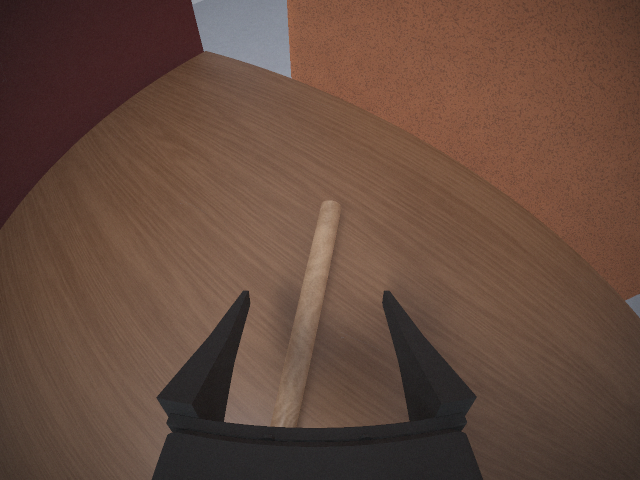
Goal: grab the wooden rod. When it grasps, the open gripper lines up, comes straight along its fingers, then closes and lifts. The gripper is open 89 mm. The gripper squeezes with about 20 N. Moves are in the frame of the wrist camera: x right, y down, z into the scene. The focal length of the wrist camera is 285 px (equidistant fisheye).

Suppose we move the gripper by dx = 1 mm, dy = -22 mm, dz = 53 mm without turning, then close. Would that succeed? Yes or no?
Yes
